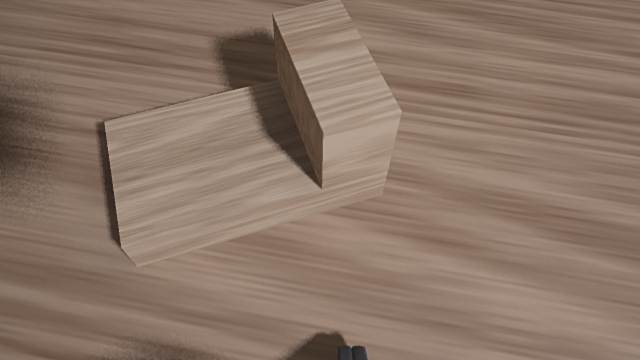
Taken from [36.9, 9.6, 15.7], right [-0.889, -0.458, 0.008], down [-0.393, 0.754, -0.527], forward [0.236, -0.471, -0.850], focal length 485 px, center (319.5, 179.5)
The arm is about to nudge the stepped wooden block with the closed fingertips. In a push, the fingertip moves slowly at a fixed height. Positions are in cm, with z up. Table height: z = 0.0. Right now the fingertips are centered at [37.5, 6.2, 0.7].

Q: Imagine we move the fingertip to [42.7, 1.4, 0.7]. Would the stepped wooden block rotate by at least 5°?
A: No

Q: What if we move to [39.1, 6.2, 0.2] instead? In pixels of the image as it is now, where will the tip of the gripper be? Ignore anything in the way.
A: [302, 332]
